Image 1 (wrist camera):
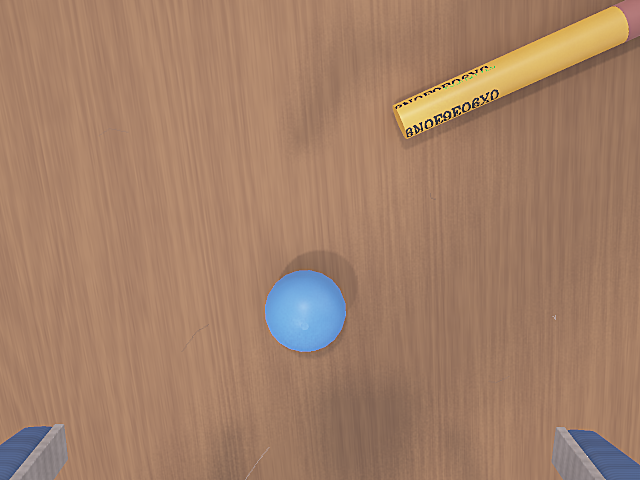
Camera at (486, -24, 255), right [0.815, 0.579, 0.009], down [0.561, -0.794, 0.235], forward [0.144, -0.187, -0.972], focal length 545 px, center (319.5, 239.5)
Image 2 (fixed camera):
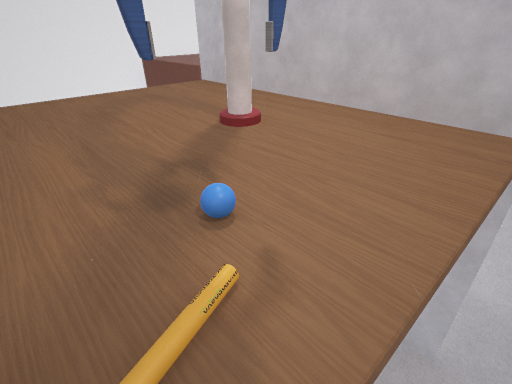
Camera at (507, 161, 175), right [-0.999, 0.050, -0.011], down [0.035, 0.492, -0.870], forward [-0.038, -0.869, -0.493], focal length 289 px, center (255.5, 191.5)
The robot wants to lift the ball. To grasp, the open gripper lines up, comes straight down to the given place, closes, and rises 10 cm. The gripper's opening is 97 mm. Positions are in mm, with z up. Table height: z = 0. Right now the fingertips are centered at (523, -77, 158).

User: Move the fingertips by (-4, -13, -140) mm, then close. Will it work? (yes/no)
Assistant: no

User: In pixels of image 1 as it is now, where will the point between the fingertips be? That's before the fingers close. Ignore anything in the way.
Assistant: (289, 273)

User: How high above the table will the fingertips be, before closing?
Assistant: 19 mm

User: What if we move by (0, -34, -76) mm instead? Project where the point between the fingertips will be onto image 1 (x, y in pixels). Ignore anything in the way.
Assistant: (255, 384)

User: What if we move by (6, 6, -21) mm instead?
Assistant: (349, 383)

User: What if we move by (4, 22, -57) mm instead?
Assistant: (366, 280)

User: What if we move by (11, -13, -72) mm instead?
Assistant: (315, 359)

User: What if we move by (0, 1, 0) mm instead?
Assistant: (313, 438)

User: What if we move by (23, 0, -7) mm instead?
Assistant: (398, 478)
